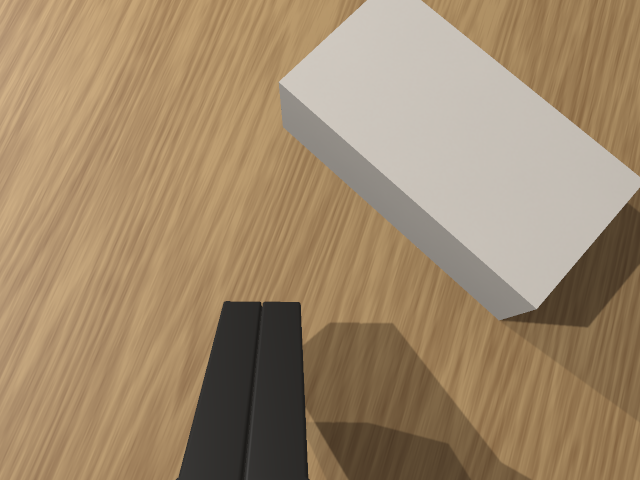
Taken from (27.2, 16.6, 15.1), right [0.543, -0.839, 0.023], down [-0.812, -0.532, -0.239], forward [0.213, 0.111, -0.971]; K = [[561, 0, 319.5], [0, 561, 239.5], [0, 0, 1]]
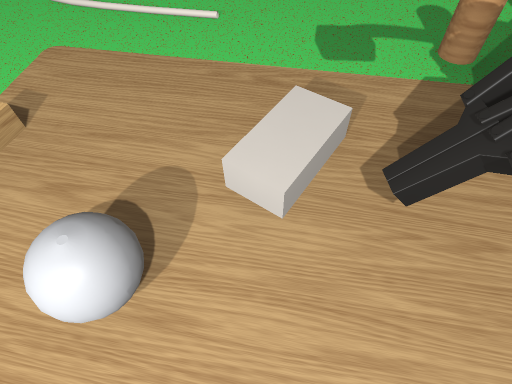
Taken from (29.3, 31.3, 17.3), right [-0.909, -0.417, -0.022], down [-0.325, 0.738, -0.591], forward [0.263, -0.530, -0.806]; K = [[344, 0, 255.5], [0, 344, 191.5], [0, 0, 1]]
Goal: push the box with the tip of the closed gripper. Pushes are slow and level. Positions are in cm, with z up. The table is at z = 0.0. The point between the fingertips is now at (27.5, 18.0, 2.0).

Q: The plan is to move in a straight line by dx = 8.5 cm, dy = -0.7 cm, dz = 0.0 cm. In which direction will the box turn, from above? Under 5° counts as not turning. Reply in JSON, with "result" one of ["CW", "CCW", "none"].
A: {"result": "CW"}
